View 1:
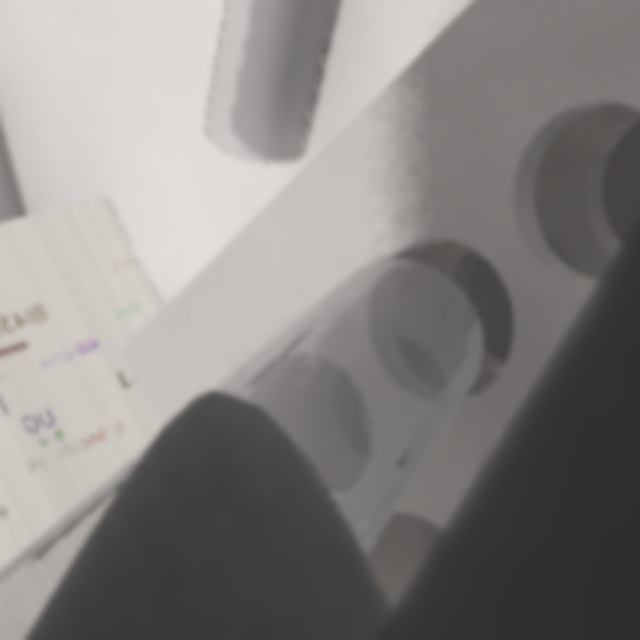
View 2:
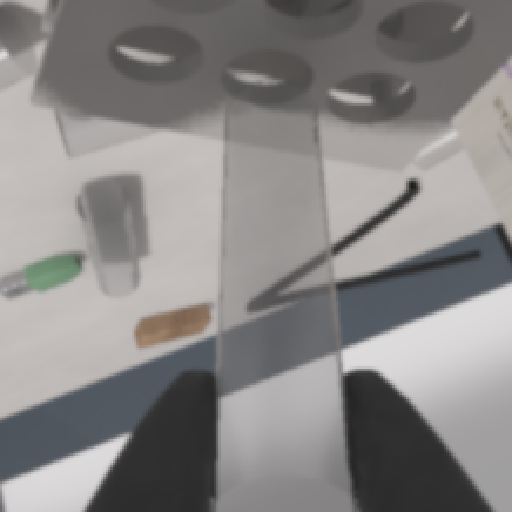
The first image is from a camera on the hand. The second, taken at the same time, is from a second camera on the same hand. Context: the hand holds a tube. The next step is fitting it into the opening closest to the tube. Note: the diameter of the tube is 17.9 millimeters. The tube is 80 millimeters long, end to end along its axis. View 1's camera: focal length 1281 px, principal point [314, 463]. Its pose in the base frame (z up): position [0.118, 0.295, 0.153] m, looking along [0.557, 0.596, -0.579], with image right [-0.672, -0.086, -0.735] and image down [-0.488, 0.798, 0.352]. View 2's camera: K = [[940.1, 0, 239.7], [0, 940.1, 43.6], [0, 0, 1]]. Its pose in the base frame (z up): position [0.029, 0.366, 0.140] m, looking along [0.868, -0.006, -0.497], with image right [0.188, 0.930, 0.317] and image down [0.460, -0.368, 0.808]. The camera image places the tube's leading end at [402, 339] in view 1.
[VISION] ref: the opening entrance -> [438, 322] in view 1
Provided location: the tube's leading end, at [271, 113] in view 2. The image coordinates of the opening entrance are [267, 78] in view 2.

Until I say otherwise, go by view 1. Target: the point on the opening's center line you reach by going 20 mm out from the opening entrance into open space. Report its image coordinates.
[343, 344]
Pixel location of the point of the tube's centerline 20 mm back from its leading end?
[350, 399]
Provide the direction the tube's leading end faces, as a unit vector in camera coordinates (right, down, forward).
[0.30, -0.36, 0.88]
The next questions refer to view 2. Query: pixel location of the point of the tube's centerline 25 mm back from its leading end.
[274, 203]
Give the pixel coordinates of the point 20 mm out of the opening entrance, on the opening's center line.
[270, 164]
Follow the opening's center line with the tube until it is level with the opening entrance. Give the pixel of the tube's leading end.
[269, 75]
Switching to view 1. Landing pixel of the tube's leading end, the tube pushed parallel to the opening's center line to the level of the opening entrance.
[442, 329]
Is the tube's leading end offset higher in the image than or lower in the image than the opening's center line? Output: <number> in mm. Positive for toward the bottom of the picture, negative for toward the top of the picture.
0.9
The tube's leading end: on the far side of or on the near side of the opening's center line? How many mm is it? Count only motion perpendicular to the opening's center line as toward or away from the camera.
0.2 mm to the near side
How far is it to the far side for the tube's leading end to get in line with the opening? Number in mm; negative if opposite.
0.2
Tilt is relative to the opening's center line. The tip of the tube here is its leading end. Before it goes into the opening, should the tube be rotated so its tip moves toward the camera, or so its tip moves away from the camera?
It should be rotated so its tip moves toward the camera.
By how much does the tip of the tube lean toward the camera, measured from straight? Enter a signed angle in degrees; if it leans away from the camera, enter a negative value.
-13.2°
